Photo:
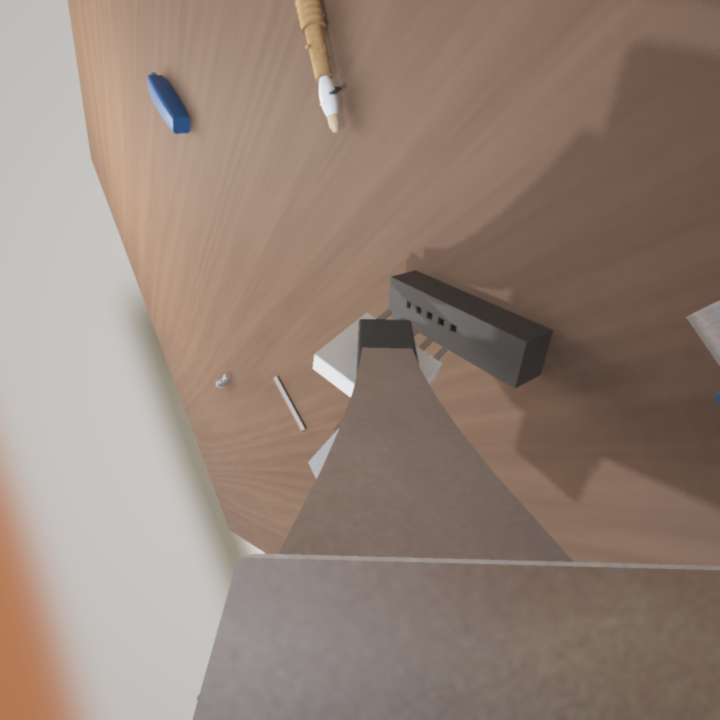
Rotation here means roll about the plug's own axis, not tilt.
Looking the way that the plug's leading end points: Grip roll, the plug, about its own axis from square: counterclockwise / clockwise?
Clockwise
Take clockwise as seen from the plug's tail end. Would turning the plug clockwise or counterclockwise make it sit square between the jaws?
Counterclockwise
